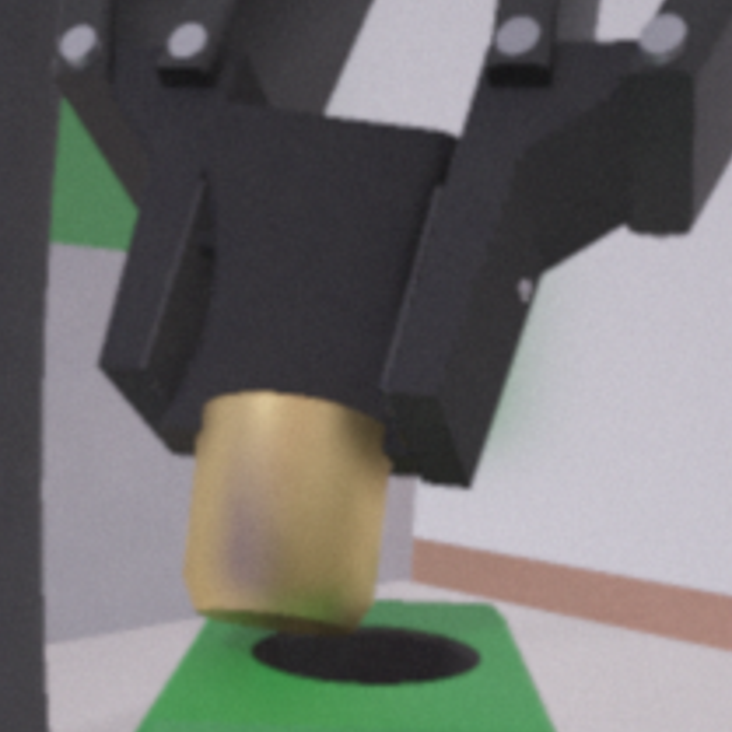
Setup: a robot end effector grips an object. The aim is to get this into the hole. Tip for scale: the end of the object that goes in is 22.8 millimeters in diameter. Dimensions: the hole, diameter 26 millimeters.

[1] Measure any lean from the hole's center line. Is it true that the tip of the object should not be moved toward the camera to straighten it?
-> Yes
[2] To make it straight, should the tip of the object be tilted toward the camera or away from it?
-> The tip should be tilted 21° away from the camera.
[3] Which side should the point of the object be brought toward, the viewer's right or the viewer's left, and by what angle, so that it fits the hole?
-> The viewer's right, 5°
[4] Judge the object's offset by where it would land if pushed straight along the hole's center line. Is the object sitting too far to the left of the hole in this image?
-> Yes
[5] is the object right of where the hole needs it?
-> no
